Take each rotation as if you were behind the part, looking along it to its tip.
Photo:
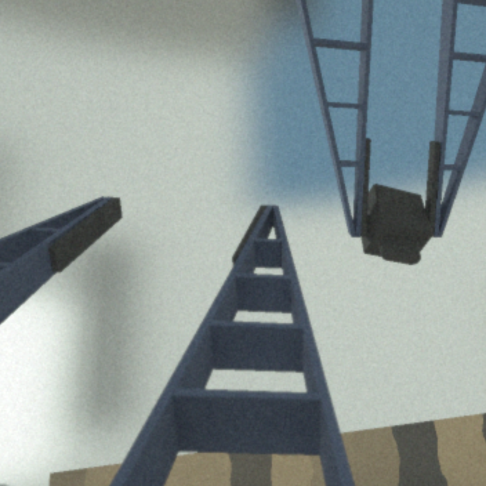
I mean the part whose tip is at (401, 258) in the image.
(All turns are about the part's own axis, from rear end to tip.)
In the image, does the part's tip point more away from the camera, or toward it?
toward
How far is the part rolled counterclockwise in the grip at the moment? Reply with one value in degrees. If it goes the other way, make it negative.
16
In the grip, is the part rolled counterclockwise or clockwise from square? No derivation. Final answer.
counterclockwise
